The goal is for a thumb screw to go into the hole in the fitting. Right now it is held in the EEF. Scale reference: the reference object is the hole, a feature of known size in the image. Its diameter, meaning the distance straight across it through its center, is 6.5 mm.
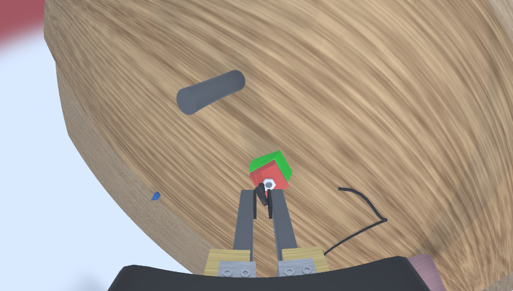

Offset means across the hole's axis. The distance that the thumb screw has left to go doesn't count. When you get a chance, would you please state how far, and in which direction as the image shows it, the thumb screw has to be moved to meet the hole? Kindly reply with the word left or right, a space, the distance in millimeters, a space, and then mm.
right 7 mm

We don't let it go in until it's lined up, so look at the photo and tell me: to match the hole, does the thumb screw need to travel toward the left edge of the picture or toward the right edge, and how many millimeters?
Toward the right edge, 7 mm

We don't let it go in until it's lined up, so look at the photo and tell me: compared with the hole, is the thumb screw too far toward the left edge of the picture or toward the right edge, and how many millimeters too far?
Toward the left edge, 7 mm
